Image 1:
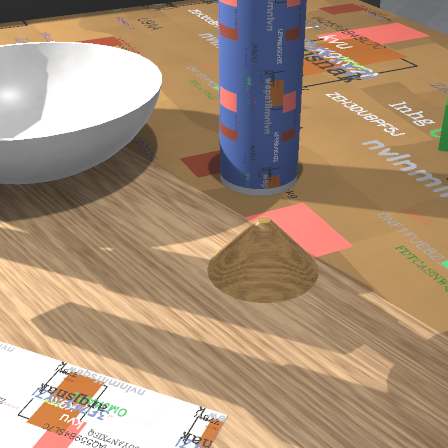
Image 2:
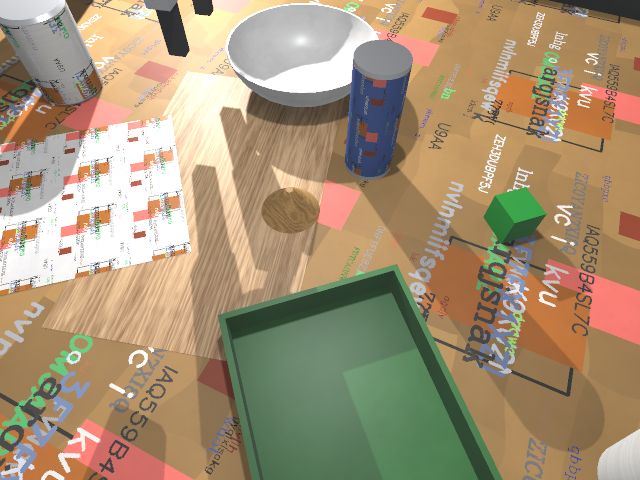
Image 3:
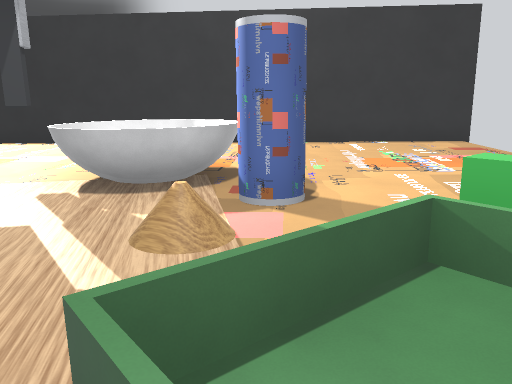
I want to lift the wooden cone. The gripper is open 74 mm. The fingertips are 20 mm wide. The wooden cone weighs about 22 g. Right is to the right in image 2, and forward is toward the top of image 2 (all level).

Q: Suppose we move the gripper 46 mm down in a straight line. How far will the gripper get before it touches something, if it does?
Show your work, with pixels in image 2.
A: Path of the gripper's tip: [192, 32] to [201, 67]
Height above the table: 73 mm to 27 mm
Nothing is in the way.
Answer: All the way
